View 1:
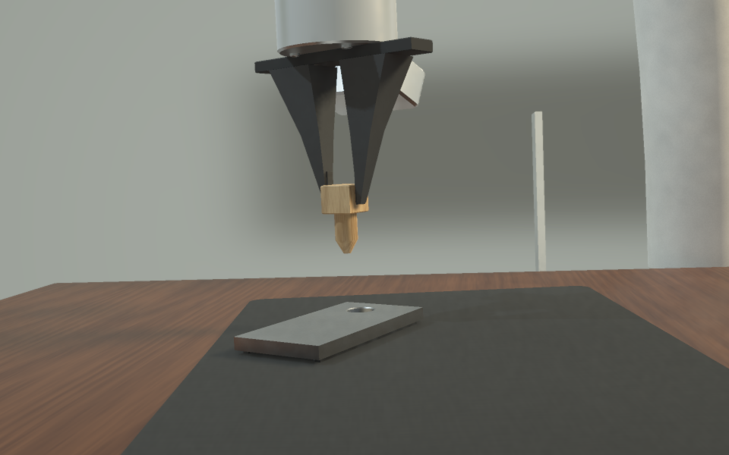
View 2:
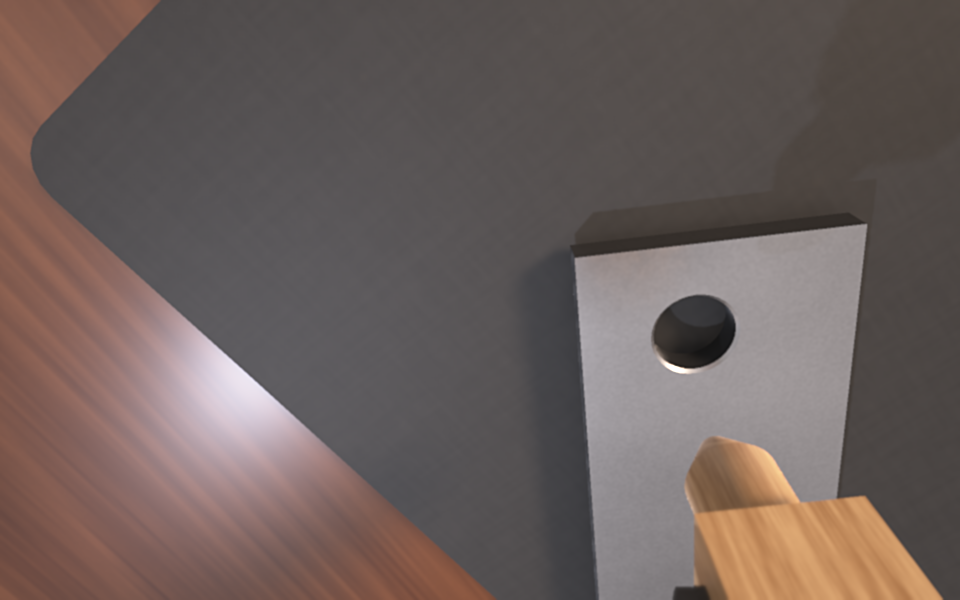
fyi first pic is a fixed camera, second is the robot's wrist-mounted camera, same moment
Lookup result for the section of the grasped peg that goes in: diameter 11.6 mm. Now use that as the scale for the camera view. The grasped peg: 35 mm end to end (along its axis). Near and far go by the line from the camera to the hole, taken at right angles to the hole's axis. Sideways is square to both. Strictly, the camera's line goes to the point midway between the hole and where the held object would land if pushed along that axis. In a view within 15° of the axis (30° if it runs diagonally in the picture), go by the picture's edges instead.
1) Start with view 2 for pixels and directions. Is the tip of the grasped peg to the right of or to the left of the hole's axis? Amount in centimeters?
Left, 0.57 cm
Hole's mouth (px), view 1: (360, 309)
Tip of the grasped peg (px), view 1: (347, 253)
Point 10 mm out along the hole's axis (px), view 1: (359, 290)
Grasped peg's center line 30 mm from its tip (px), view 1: (344, 194)
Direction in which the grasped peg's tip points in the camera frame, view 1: [0.04, 1.00, 0.08]
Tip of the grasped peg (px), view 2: (713, 447)
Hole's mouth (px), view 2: (695, 334)
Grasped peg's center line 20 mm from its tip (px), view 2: (771, 560)
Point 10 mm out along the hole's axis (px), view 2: (713, 364)
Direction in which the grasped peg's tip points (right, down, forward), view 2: [-0.01, -0.42, 0.91]
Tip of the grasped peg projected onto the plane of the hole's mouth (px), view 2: (661, 344)
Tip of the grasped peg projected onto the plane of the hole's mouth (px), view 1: (349, 309)
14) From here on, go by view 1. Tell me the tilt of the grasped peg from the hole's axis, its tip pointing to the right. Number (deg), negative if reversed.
0
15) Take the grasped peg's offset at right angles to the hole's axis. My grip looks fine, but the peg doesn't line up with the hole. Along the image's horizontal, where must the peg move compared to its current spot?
To the right of it.
